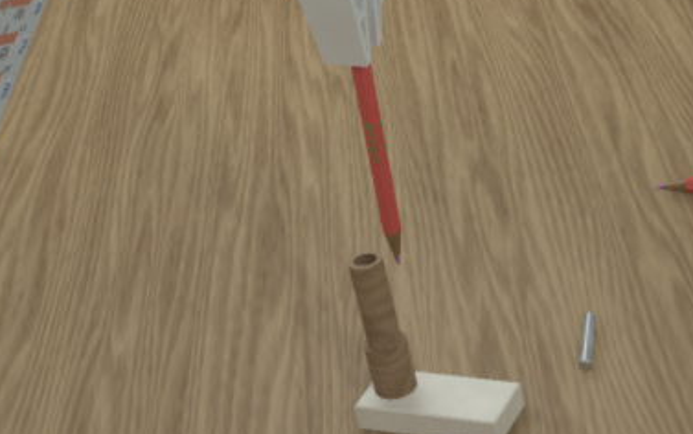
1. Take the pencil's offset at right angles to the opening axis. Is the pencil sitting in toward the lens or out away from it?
in
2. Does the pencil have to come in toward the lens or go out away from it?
out
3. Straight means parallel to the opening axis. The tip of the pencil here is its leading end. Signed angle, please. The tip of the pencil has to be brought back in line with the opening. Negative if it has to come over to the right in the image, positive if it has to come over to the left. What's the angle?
-2°
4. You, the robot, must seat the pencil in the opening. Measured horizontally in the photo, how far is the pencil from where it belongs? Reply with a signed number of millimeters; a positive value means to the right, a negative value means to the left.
+13 mm
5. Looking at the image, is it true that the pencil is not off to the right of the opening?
No
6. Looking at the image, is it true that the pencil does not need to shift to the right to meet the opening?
Yes
